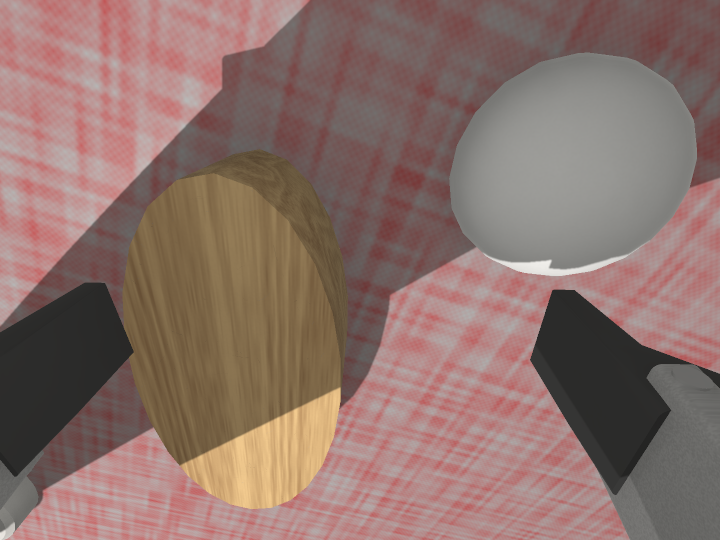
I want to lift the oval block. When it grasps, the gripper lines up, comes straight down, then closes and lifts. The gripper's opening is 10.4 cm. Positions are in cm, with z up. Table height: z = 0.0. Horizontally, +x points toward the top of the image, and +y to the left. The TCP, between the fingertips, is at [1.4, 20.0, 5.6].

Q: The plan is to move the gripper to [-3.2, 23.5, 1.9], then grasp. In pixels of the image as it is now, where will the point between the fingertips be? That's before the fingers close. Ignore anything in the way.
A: [258, 354]

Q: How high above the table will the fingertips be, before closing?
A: 1.9 cm

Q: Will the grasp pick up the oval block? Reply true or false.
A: true
